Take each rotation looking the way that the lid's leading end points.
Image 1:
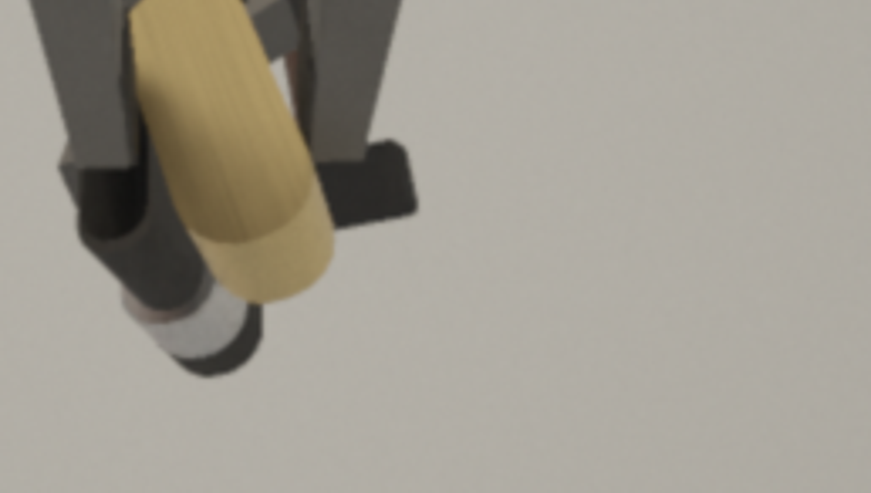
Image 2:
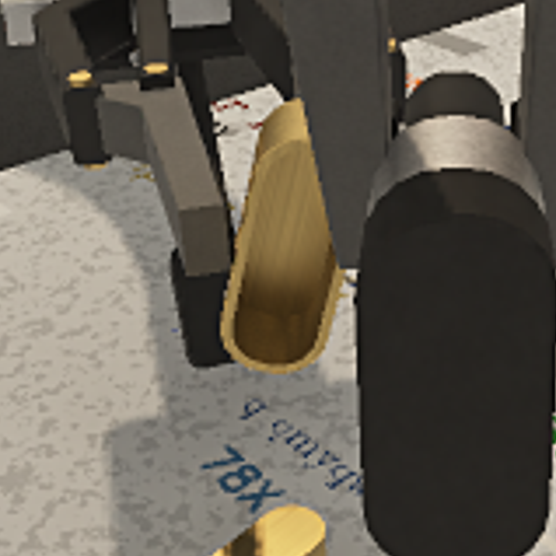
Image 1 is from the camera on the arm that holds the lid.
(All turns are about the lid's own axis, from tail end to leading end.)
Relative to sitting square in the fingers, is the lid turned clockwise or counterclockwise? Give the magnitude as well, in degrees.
Counterclockwise, 16°
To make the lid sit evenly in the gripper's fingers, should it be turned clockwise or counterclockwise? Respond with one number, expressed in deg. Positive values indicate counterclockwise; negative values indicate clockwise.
-16
